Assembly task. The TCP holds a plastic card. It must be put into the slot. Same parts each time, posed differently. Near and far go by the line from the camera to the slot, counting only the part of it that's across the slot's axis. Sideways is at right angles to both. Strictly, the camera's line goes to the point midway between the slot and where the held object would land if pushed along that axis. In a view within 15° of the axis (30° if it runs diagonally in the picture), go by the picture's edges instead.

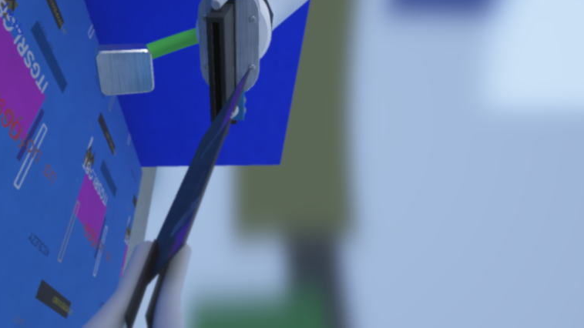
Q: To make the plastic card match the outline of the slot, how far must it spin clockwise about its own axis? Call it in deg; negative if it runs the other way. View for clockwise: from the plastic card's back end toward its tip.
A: -30
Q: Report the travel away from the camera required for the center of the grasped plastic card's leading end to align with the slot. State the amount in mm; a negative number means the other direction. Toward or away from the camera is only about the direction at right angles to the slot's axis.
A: -9
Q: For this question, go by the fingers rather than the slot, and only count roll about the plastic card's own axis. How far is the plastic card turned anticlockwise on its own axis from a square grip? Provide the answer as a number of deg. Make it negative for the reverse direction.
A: -29
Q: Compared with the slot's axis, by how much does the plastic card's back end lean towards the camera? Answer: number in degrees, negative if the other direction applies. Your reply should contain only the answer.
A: -16
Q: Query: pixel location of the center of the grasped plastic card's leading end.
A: (223, 107)
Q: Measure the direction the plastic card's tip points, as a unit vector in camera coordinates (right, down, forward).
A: [0.15, -0.62, 0.77]

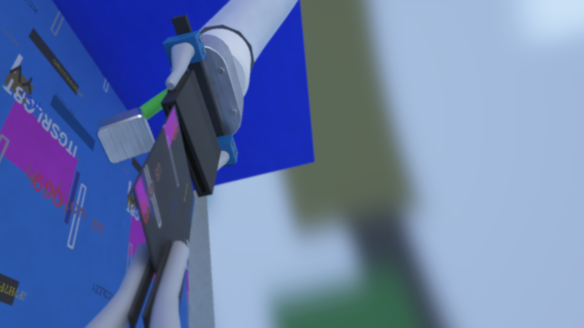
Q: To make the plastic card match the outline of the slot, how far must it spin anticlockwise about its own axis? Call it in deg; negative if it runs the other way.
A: 7
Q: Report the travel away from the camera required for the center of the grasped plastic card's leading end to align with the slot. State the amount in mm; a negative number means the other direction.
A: 2
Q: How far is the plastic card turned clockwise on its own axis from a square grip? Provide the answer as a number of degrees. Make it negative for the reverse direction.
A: -8
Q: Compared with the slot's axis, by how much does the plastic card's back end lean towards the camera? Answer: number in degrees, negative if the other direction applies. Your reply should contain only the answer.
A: 10
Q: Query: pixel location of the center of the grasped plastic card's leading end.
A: (184, 153)
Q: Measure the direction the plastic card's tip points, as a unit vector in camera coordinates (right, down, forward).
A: [-0.13, -0.30, 0.95]

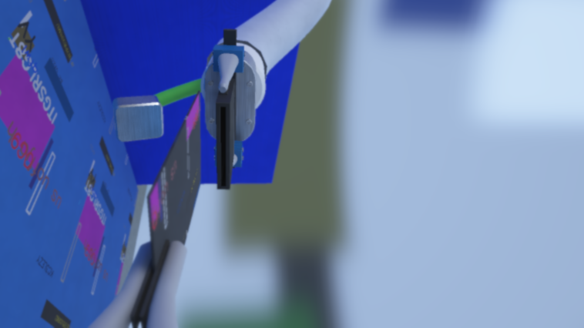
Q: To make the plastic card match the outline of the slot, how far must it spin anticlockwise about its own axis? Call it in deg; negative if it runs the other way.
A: 2
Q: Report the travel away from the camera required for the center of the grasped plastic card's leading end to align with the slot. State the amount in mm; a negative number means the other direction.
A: 18
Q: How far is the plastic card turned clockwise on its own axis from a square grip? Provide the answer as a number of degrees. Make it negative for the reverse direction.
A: 3
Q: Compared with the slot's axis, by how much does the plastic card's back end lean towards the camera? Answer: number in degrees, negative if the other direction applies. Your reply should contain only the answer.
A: 0
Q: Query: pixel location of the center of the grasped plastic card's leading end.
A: (199, 139)
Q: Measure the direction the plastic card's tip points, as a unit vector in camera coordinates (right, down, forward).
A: [-0.03, -0.40, 0.92]

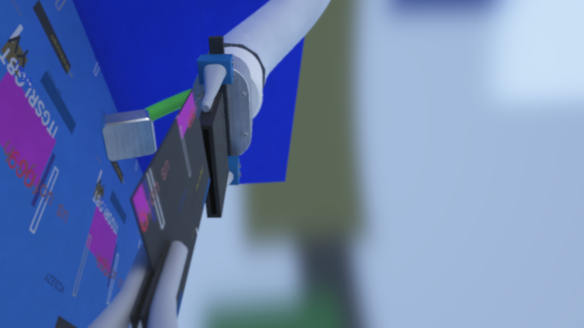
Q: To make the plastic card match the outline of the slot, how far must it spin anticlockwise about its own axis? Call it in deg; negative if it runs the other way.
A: -3
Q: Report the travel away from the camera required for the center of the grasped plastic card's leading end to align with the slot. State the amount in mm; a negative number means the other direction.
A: 23
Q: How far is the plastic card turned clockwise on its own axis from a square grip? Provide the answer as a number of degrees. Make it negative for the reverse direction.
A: -6
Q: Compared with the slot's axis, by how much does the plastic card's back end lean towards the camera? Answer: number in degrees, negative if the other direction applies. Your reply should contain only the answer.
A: 0
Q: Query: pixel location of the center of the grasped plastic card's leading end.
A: (201, 137)
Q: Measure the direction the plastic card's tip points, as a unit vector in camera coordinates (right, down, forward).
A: [-0.01, -0.42, 0.91]

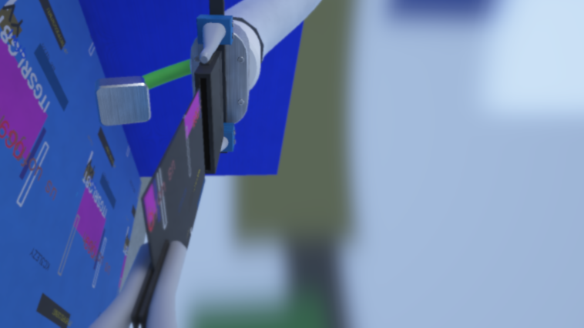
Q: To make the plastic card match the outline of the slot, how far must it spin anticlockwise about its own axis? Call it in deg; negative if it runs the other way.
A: 0
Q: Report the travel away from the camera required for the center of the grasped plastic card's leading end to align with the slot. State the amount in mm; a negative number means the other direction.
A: 0
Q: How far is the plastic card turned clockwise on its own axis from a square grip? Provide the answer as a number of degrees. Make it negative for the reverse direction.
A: 0
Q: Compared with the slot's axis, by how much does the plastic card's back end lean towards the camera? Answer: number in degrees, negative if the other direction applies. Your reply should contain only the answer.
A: 0
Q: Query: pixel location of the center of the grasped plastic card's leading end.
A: (201, 137)
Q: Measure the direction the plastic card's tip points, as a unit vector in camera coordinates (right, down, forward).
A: [-0.01, -0.42, 0.91]

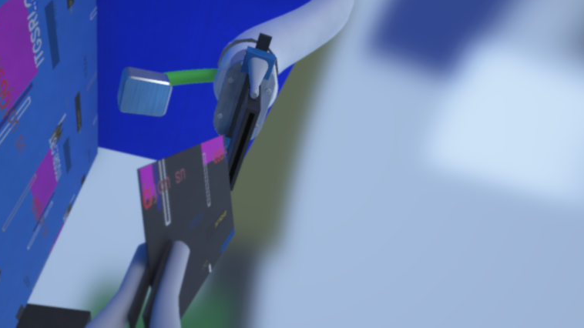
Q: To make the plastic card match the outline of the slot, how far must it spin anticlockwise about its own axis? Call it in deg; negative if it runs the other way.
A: -25
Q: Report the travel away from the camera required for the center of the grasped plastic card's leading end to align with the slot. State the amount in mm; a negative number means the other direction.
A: 1
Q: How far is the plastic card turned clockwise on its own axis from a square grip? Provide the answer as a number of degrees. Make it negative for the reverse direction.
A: -6
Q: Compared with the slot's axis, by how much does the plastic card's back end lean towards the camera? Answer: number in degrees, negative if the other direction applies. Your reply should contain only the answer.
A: 19
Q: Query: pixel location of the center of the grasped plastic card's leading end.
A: (229, 184)
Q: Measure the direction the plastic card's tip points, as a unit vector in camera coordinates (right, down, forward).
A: [0.16, -0.07, 0.98]
